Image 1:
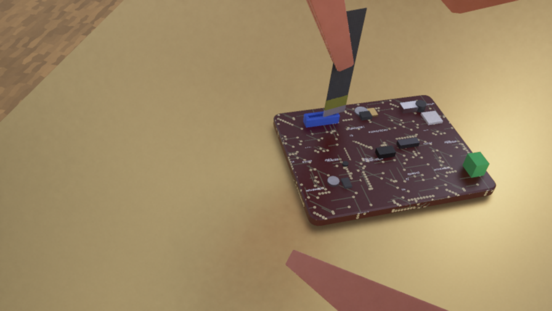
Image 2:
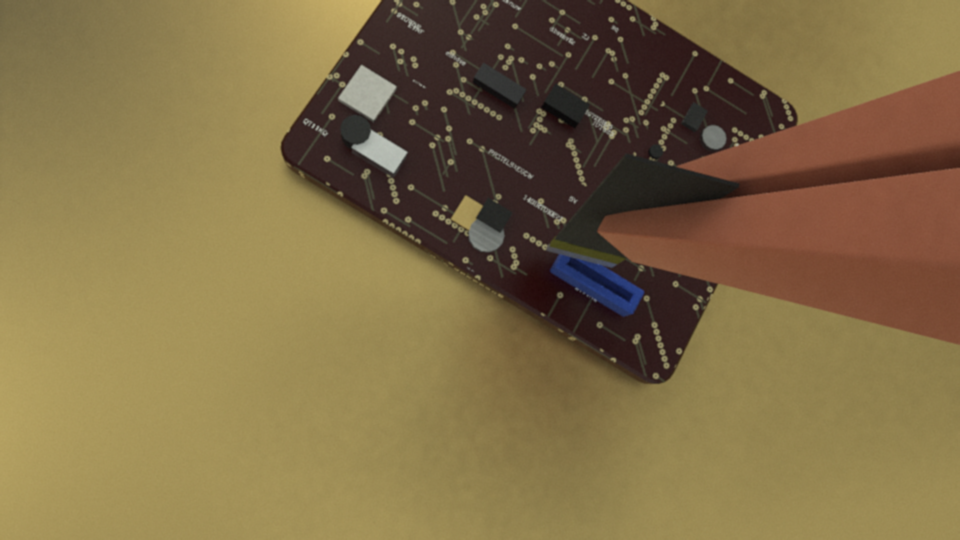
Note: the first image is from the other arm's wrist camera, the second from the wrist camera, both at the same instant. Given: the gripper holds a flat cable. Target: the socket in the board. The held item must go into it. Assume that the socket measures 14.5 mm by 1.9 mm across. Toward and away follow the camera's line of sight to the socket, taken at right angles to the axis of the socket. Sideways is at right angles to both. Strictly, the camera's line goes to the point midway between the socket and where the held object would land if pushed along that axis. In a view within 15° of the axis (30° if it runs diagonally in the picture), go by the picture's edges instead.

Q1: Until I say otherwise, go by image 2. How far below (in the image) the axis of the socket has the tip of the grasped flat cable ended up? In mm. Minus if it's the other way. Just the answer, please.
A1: -5.9
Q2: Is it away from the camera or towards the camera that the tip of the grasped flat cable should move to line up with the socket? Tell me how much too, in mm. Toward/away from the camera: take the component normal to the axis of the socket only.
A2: Away, 1.8 mm
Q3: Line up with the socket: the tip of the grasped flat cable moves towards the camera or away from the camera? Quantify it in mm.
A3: Away, 1.8 mm
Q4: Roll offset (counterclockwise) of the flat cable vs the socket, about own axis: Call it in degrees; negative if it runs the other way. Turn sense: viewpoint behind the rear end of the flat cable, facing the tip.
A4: 16
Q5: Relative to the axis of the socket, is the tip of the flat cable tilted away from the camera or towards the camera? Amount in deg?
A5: Away, 5°
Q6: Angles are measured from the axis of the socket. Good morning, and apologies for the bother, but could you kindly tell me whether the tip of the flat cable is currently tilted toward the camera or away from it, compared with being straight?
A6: Away
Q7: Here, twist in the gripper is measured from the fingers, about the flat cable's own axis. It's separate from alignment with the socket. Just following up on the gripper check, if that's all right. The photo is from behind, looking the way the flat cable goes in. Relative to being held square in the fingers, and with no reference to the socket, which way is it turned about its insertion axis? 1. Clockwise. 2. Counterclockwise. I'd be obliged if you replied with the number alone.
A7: 2
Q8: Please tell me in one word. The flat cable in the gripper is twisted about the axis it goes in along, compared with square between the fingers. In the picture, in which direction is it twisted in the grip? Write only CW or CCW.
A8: CCW
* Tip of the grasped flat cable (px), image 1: (333, 113)
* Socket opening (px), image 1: (321, 114)
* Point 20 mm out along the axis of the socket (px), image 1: (326, 83)
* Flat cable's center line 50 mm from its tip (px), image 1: (352, 23)
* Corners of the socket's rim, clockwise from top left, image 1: (307, 115), (334, 111), (335, 114), (309, 117)
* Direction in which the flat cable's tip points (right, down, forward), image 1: [-0.09, 0.76, 0.64]
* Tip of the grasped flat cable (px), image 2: (579, 257)
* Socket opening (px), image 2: (600, 279)
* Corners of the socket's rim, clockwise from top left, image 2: (572, 256), (634, 294), (629, 302), (567, 264)
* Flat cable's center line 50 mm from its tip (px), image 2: (664, 185)
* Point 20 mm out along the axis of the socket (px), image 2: (639, 260)
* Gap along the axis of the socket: 0.7 mm
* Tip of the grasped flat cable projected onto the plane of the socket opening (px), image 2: (578, 257)
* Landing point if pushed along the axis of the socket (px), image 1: (333, 114)
